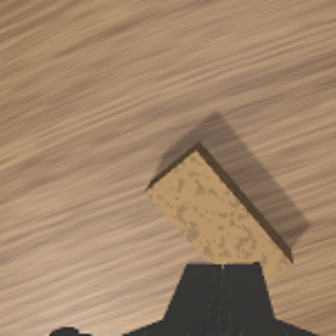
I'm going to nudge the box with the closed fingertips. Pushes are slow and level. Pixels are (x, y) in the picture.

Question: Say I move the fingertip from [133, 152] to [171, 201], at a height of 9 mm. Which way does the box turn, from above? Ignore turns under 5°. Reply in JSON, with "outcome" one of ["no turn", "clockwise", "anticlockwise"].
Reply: {"outcome": "anticlockwise"}
